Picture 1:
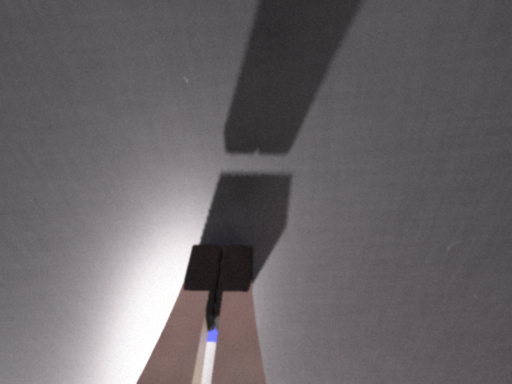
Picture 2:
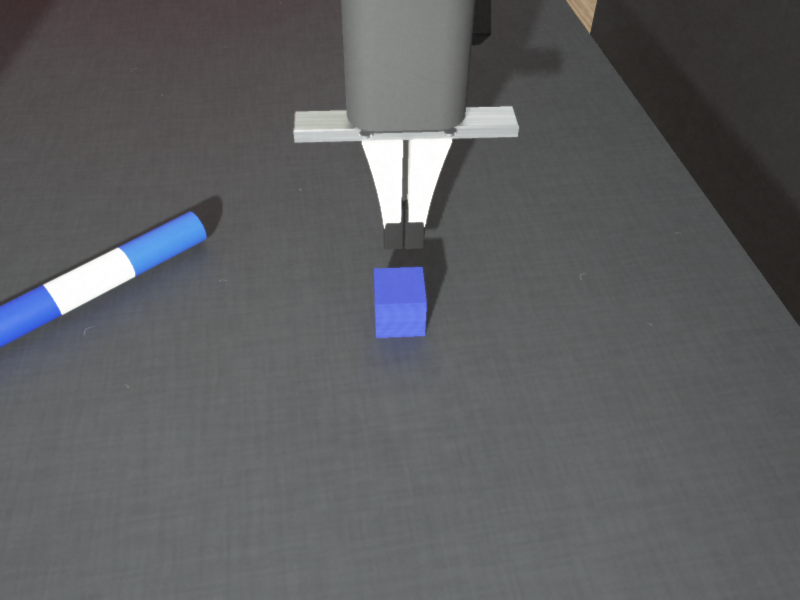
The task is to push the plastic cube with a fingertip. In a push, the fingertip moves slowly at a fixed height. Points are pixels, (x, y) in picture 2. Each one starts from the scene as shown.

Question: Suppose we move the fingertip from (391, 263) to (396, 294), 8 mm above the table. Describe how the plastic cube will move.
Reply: It slides along with almost no turn.

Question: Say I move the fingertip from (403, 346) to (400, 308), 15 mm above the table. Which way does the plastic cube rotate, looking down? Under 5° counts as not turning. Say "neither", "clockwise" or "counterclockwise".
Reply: neither

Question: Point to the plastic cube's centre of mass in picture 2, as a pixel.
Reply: (399, 302)

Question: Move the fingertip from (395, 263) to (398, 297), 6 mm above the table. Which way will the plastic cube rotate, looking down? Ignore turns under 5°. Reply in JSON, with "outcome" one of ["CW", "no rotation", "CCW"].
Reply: {"outcome": "no rotation"}

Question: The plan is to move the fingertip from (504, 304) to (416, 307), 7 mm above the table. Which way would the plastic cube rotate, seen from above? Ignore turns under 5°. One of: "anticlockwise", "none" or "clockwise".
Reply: none

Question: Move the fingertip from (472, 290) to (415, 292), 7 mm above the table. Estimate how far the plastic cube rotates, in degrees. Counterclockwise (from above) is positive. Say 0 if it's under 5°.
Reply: 29

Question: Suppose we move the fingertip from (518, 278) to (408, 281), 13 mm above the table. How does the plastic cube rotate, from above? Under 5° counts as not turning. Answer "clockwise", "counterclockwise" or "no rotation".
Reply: counterclockwise

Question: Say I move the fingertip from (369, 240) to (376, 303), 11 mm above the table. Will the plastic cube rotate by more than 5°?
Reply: Yes

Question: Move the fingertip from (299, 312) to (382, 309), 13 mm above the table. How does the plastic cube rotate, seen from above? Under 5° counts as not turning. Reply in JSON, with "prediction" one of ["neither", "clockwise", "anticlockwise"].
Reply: {"prediction": "anticlockwise"}

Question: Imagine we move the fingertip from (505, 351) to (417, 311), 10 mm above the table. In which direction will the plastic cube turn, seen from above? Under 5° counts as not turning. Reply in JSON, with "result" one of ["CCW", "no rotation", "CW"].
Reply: {"result": "CW"}

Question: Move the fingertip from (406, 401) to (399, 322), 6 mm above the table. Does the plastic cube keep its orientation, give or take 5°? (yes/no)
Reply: yes

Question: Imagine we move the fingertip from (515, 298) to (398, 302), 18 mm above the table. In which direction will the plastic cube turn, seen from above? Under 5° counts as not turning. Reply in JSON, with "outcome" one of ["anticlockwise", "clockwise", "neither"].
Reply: {"outcome": "clockwise"}

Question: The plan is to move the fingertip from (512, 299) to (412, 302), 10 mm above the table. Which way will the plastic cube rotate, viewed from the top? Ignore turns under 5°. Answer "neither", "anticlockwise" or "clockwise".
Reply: neither

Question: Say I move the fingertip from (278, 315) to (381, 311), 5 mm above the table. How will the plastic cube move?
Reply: It slides along with almost no turn.
